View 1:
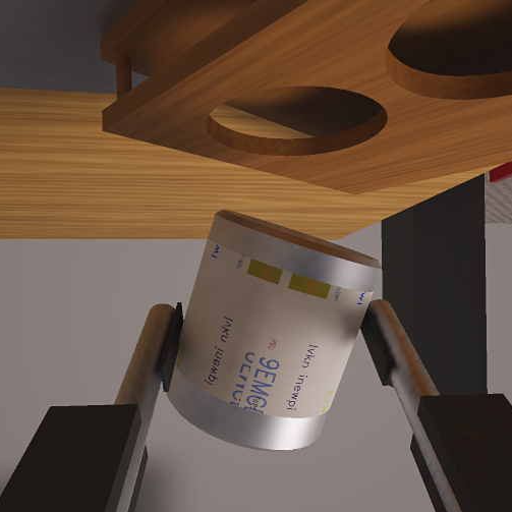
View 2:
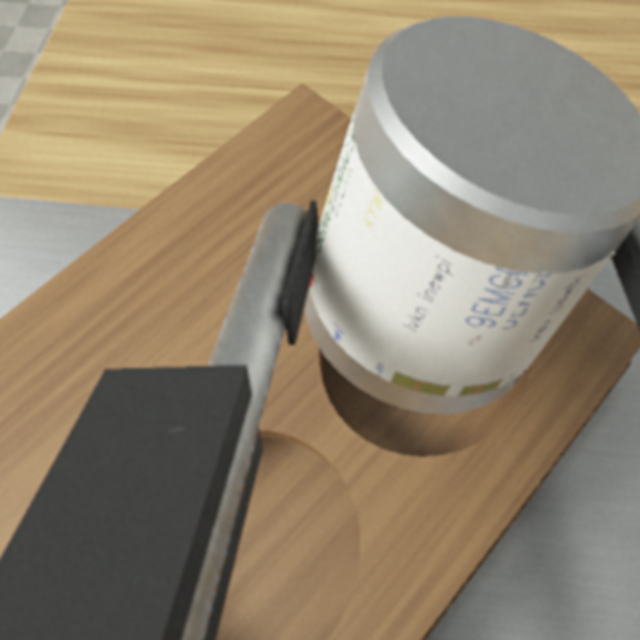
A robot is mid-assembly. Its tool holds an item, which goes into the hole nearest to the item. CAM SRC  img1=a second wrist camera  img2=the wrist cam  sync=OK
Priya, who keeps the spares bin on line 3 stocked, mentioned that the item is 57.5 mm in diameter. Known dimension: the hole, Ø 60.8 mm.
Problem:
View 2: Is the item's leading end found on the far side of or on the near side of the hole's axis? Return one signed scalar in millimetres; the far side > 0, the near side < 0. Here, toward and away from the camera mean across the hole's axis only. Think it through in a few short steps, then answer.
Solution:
View 2: leading end at (420, 308), hole at (426, 347)
View 1: leading end at (300, 234), hole at (295, 127)
Let g be the gap along the axis, d the offset away from view 2's camera, and s the offset to the right in view 2
s ≈ -0.7 mm
In view 2 it looks 9.5 mm out along the axis: 0.36 g + 0.93 d = 9.5
In view 1 it looks 33.0 mm out along the axis: 0.94 g + 0.35 d - 0.02 s = 33.0
Solving: g = 36.6 mm, d = -3.9 mm
So: -3.9
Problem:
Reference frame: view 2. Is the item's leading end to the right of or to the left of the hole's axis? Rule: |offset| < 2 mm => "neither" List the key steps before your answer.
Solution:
Leading end at (420, 308), hole at (426, 347)
Gap along the axis ≈ 36.7 mm
Pushed straight in, it lands at (424, 361)
Its miss has a component of 2.6 px left
Scale that way ≈ 3.52 px/mm
Offset = 2.6 / 3.52 = 0.7 mm
So: neither
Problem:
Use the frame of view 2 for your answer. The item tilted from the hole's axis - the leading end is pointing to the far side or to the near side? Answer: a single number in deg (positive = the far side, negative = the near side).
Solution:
-11
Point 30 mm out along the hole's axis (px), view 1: (297, 216)
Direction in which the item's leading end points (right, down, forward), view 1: [0.31, -0.93, -0.19]
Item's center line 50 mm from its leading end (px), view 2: (495, 162)
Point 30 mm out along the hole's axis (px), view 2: (423, 304)
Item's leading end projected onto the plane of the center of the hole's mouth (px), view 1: (298, 123)
